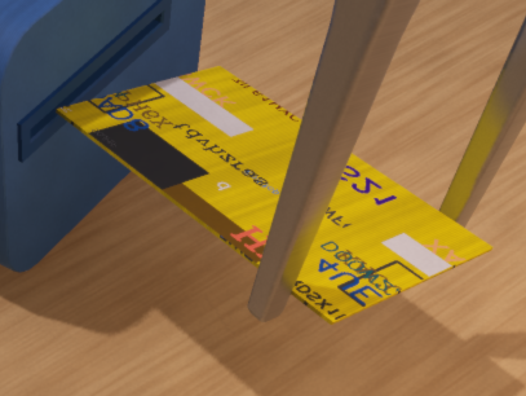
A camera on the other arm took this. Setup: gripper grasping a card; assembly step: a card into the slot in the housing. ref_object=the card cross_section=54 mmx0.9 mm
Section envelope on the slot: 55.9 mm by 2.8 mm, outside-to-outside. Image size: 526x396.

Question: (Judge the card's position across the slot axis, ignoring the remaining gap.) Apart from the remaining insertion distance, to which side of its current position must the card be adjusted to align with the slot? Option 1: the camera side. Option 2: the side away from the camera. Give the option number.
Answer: 1

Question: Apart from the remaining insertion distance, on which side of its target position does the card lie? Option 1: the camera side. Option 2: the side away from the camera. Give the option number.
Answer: 2

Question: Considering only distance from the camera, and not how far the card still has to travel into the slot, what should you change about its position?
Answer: Move it closer to the camera

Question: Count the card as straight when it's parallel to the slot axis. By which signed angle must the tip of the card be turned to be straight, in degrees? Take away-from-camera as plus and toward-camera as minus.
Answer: -13°

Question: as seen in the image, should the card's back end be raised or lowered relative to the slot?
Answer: it should be raised.

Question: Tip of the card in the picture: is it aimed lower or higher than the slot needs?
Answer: higher

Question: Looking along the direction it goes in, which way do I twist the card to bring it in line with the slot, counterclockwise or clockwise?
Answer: Twist it 12° counterclockwise.

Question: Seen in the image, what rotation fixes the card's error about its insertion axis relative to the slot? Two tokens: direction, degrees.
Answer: anticlockwise 12
